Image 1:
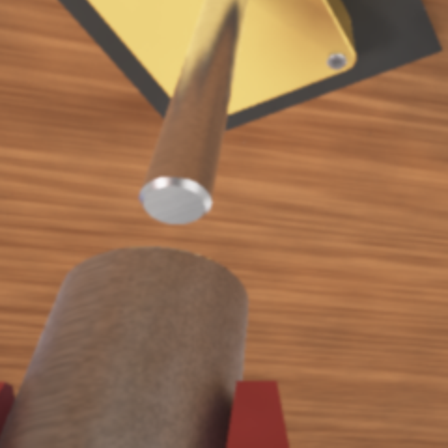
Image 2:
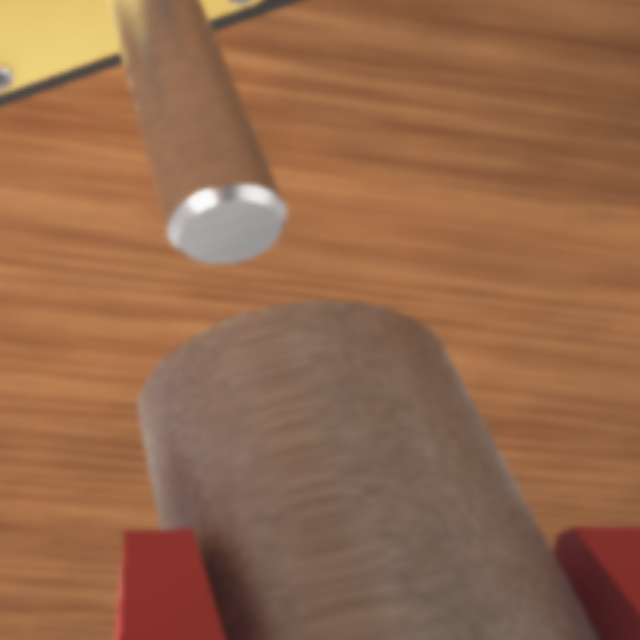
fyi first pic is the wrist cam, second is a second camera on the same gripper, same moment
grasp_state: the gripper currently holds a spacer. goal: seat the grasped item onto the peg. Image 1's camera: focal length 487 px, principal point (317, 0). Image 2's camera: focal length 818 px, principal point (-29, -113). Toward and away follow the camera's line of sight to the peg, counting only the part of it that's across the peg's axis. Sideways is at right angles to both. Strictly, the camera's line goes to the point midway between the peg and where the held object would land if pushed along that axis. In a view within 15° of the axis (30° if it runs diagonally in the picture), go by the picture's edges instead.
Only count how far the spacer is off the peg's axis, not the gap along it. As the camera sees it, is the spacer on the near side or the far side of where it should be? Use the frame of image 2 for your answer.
the far side
